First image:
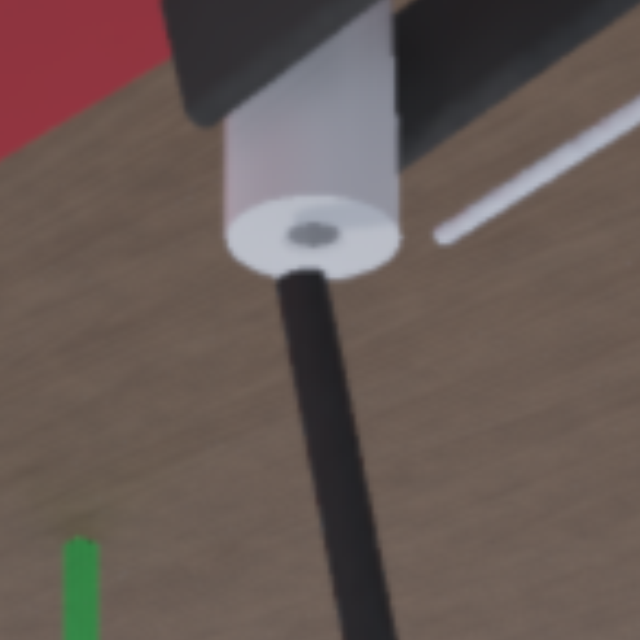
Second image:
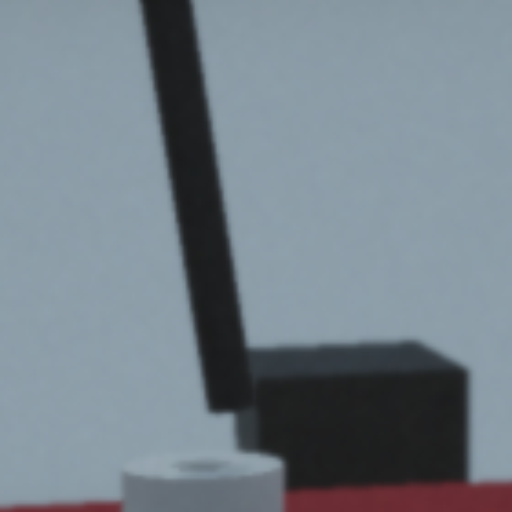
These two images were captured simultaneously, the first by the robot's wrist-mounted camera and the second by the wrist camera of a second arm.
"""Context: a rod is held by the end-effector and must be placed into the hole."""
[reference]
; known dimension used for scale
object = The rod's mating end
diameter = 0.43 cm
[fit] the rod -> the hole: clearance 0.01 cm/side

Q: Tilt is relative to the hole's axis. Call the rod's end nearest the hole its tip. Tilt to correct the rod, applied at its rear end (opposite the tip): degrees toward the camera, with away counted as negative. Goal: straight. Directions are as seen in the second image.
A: -5°
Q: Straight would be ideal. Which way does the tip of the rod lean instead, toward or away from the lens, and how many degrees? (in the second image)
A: Away from the lens, 5°
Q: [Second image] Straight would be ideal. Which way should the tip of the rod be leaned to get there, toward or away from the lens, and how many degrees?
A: Toward the lens, 5°
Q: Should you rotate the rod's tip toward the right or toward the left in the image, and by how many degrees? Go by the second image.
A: Toward the left, 8°
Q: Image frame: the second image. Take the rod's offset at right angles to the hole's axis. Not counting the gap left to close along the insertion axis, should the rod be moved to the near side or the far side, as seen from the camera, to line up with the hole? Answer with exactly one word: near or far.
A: far
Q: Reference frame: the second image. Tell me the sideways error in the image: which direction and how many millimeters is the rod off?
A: Right, 3 mm
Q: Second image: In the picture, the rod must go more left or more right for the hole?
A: More left
